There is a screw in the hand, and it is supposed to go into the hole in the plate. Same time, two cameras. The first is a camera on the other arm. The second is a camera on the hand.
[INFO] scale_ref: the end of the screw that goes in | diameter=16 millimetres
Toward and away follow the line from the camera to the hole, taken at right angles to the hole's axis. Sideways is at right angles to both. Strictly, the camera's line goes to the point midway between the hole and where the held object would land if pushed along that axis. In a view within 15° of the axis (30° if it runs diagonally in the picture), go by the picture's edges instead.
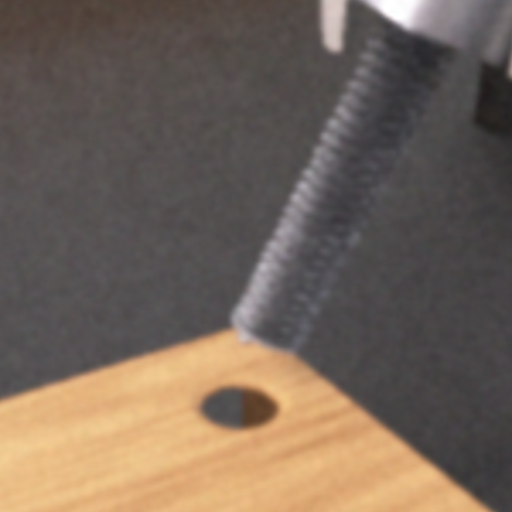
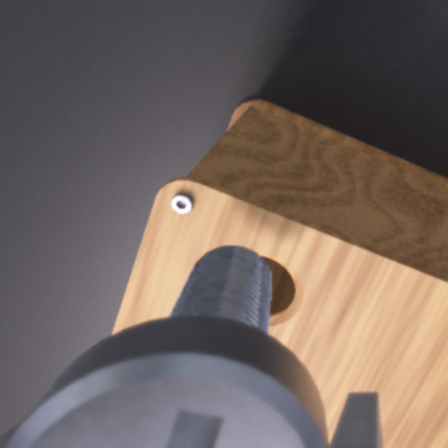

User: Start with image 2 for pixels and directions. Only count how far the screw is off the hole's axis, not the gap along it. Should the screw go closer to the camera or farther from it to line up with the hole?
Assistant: Farther
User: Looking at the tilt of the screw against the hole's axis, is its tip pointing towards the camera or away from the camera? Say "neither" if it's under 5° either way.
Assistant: away
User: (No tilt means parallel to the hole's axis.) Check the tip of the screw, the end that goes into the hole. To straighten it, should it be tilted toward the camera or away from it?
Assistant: Toward the camera
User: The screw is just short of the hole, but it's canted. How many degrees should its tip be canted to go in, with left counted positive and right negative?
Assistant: -5°
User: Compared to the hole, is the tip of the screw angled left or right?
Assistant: Left.
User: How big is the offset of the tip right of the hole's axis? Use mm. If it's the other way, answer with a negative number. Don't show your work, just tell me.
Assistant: -5.3
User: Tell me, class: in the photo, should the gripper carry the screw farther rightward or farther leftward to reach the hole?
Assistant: It should carry it farther rightward.
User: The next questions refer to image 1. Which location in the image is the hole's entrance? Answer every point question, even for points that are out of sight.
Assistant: (240, 402)
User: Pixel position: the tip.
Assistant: (265, 334)
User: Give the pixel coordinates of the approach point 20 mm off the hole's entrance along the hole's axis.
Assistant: (241, 318)
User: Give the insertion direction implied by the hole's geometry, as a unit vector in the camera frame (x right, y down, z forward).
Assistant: [0.01, 0.81, 0.58]
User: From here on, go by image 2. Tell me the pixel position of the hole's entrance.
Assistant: (256, 289)
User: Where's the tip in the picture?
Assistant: (230, 282)
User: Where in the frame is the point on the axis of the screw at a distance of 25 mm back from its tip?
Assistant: (218, 325)
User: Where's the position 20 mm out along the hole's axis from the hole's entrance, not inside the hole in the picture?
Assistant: (224, 351)
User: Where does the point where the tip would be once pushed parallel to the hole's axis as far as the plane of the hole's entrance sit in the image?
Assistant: (249, 251)
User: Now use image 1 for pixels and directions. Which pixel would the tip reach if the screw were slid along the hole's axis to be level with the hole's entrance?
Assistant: (263, 380)
